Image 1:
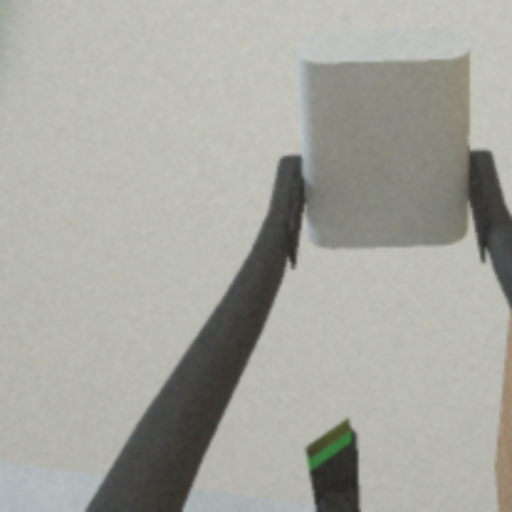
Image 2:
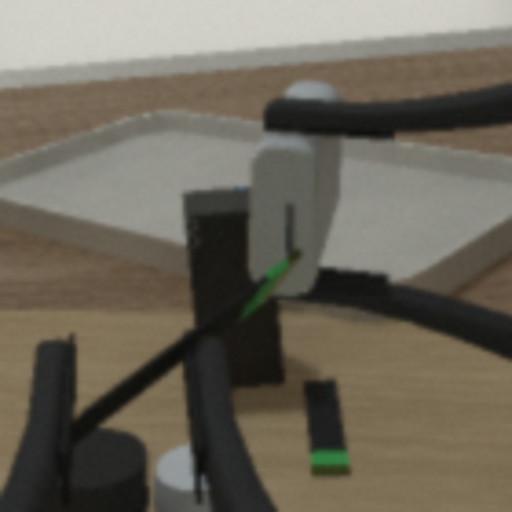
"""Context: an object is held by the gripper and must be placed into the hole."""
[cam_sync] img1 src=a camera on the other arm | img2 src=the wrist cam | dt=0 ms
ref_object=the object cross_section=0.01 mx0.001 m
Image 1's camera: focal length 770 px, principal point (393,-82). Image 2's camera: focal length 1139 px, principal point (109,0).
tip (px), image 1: (327,435)
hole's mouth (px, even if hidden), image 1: (394,231)
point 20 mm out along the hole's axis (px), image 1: (395,314)
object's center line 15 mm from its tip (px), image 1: (331,462)
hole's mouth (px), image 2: (289,229)
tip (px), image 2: (285,271)
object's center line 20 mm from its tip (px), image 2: (213,326)
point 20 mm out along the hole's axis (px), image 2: (271,278)
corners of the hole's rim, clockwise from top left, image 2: (286,204), (294,205), (293,255), (285,254)
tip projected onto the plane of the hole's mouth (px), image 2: (324,163)
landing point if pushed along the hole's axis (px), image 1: (317,256)

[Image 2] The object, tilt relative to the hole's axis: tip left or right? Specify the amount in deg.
right, 20°

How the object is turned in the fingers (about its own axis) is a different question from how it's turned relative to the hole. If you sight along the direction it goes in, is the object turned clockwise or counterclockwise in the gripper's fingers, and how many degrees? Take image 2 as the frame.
Clockwise, 32 degrees

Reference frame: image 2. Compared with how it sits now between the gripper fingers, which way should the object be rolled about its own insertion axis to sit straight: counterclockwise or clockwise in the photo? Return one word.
counterclockwise

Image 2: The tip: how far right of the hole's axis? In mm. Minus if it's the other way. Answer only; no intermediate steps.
1.8

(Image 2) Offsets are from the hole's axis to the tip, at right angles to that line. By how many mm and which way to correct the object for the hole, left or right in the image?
1.8 mm left

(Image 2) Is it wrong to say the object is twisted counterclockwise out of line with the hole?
Yes

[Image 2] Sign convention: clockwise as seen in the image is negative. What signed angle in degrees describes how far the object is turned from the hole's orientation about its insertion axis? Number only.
-31

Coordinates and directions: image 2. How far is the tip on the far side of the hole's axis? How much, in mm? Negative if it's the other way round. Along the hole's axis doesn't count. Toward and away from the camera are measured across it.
-15.7

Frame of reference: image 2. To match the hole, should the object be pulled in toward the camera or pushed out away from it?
Pushed out
